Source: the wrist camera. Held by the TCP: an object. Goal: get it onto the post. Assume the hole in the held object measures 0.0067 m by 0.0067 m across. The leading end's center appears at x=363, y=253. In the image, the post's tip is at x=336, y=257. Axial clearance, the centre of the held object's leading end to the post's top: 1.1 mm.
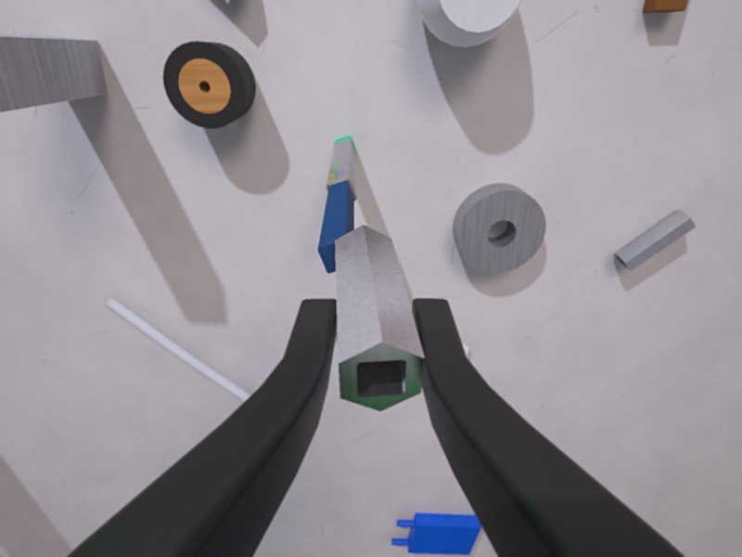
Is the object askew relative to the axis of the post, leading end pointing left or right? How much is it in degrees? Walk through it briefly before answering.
Leading end at x=363, y=253
30 mm back along its center line: x=377, y=349
If it were straight, that would be at x=367, y=338
The difference has a component of 9.9 px right
At about 6.73 px/mm, that's 9.9 / 6.73 = 1.5 mm
Its tail end leans asin(1.5 / 30) = 3° that way, so its leading end points left
=> Left, 3°
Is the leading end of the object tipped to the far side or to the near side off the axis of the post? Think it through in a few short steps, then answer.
Leading end at x=363, y=253
30 mm back along its center line: x=377, y=349
If it were straight, that would be at x=367, y=338
The difference has a component of 11.4 px to the far side
At about 5.44 px/mm, that's 11.4 / 5.44 = 2.1 mm
Its tail end leans asin(2.1 / 30) = 4° that way, so its leading end points to the near side
=> Near side
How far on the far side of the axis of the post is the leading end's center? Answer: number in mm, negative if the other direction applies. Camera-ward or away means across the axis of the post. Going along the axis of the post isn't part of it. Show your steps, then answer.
Leading end at x=363, y=253, post at x=336, y=257
Gap along the axis ≈ 1.1 mm
Pushed straight on, it lands at x=363, y=251
Its miss has a component of 6.9 px to the near side
Scale that way ≈ 4.28 px/mm
Offset = 6.9 / 4.28 = 1.6 mm
=> -1.6
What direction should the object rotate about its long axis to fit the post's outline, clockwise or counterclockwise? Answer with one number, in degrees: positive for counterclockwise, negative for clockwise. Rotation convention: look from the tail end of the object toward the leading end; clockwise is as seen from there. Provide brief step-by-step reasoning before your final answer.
Across its leading end, its midline runs from x=335, y=254 to x=390, y=252
Matched to the post, that would run from x=337, y=261 to x=389, y=244
So it's rolled about 18° clockwise
=> +18
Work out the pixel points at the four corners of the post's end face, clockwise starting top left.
x=316, y=248, x=345, y=239, x=355, y=265, x=327, y=274
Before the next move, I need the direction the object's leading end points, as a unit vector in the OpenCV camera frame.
[-0.10, -0.54, 0.84]
